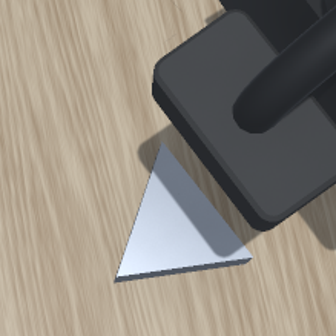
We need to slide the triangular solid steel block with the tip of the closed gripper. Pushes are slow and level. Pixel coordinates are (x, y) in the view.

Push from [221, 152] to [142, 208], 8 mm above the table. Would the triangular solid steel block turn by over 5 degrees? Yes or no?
Yes
